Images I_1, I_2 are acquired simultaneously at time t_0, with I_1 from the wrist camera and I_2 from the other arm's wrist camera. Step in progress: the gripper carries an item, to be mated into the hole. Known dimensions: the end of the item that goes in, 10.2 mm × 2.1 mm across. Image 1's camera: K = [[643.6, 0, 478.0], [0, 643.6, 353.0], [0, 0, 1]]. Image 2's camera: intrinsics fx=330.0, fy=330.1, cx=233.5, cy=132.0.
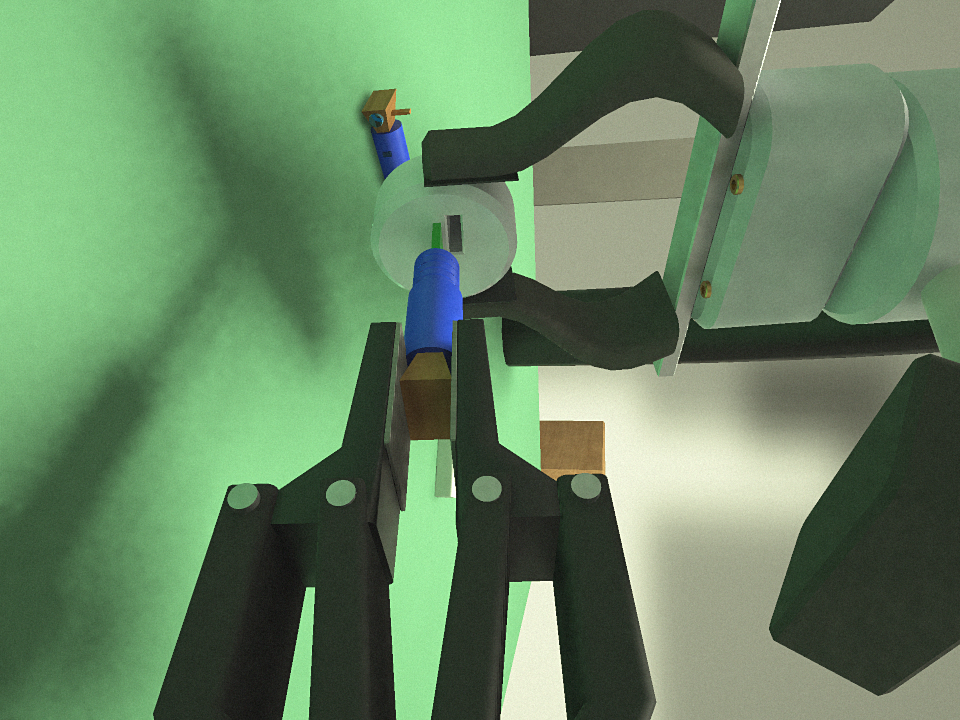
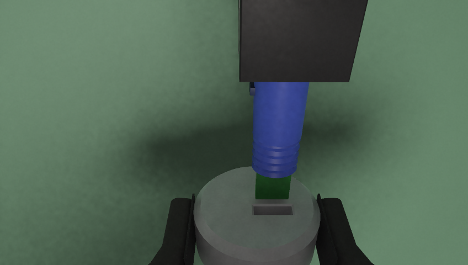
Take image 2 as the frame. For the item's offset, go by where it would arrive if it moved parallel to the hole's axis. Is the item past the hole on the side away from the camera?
Yes
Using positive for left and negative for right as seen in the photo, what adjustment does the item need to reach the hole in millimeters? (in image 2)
-0.8 mm
